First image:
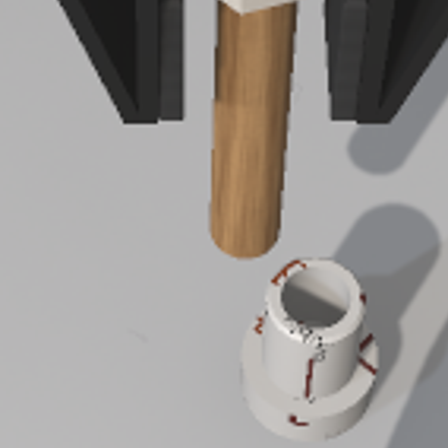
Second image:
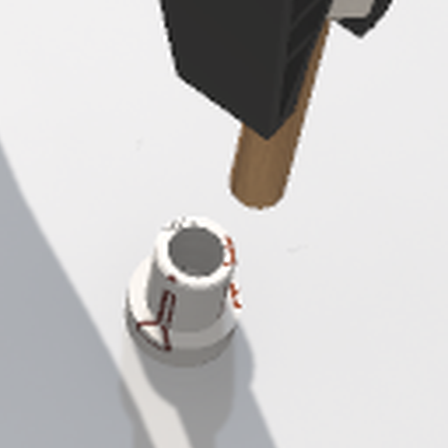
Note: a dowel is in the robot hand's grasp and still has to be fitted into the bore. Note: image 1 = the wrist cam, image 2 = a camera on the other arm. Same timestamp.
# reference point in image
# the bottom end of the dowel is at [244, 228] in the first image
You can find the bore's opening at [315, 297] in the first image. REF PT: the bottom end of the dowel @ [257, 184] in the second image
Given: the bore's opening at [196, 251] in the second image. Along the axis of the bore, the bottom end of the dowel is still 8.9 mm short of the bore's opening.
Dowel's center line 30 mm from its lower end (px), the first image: [255, 33]
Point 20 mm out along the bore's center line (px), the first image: [328, 180]
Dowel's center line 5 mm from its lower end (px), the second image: [263, 161]
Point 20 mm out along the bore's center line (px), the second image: [218, 162]
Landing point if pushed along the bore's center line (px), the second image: [246, 222]
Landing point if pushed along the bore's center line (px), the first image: [242, 278]
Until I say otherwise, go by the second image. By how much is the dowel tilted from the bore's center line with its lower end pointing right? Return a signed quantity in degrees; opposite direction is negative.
+1
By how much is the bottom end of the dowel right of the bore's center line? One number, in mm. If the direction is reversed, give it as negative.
+5
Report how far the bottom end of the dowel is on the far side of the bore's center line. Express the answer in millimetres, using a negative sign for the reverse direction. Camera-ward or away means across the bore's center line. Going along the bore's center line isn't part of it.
+6
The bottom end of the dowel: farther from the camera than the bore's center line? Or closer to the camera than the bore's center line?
Farther
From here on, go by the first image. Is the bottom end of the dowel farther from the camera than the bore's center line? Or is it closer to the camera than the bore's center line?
Farther
